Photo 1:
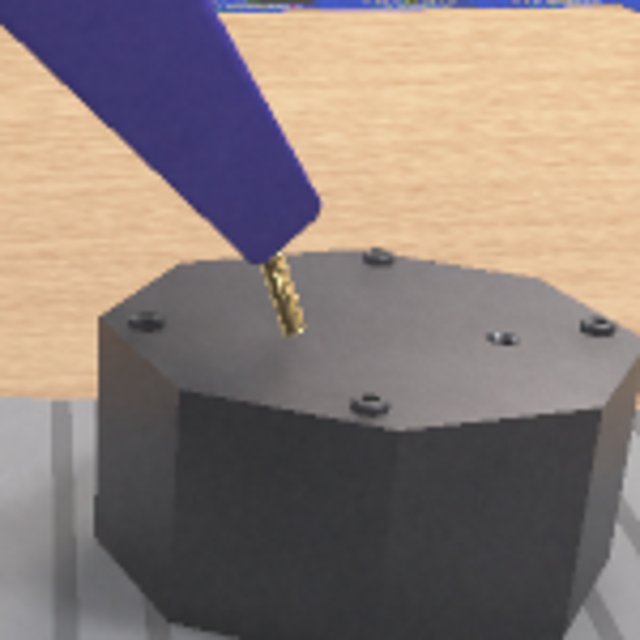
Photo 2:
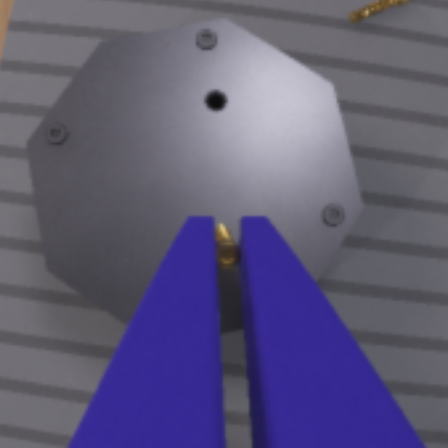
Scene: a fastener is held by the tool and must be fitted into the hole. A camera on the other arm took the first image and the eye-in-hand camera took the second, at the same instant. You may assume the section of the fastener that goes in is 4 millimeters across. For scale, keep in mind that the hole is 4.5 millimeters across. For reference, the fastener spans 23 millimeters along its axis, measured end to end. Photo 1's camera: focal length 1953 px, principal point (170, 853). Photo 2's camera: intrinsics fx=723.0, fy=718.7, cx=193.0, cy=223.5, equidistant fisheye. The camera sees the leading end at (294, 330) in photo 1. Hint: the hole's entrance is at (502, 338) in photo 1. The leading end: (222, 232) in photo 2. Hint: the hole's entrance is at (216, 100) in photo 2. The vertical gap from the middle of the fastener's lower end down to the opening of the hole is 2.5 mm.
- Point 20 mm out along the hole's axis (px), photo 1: (519, 216)
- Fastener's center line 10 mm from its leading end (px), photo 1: (276, 273)
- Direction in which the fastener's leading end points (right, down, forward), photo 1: [0.32, 0.75, 0.59]
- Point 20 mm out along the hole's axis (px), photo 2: (218, 74)
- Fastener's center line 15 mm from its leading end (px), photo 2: (225, 247)
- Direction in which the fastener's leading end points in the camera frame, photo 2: [-0.01, -0.22, 0.98]
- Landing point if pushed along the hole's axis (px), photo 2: (221, 233)
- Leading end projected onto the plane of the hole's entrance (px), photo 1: (292, 345)

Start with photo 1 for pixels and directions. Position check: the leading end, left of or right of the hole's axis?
Left

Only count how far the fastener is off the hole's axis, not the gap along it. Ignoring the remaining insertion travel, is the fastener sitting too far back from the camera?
No.

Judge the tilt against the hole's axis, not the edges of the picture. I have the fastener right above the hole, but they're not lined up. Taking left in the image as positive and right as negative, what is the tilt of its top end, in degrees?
20°

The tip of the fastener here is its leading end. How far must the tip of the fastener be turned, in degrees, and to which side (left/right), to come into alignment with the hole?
20 degrees, left

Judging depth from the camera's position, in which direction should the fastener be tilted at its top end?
Away from the camera's position

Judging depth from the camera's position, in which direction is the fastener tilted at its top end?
Toward the camera's position
